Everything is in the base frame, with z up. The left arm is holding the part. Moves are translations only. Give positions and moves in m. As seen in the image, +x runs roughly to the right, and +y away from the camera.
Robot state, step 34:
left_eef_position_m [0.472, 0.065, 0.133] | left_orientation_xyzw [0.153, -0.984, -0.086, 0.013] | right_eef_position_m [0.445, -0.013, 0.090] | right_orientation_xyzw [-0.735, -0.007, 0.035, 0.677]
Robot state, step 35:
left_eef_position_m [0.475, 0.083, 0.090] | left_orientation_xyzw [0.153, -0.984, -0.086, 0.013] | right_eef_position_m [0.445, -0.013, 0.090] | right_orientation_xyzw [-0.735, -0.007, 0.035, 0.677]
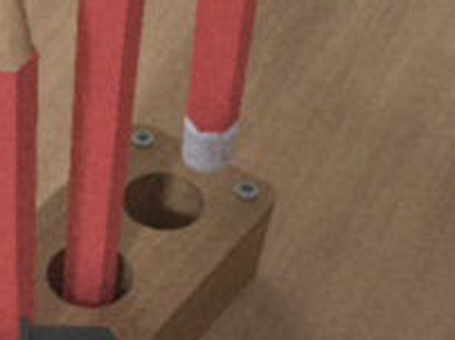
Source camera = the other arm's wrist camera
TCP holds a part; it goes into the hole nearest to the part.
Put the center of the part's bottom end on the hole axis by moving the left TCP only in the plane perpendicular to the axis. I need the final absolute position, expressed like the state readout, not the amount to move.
[0.468, 0.082, 0.090]
